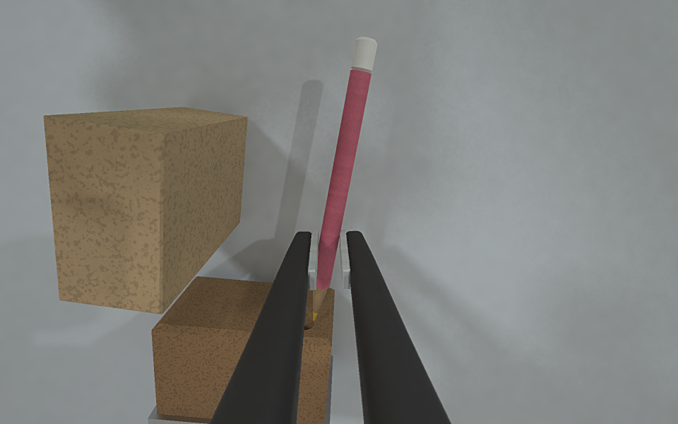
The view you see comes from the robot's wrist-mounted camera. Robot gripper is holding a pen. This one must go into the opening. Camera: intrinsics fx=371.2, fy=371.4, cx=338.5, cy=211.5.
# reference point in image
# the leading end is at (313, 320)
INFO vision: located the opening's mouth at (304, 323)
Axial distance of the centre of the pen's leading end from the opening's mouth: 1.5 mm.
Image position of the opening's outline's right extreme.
(314, 324)
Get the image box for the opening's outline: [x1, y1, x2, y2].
[294, 318, 314, 329]
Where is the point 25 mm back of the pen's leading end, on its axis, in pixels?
(324, 264)
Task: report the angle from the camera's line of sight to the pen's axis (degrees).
60
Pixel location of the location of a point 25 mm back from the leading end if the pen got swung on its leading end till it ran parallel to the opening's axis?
(318, 265)
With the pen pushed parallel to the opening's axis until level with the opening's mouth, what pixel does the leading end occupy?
(313, 323)
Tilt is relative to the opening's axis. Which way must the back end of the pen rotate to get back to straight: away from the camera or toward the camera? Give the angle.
Toward the camera, 3°
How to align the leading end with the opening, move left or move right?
left
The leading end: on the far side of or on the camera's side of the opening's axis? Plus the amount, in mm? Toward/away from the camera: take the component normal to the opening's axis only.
1 mm to the far side
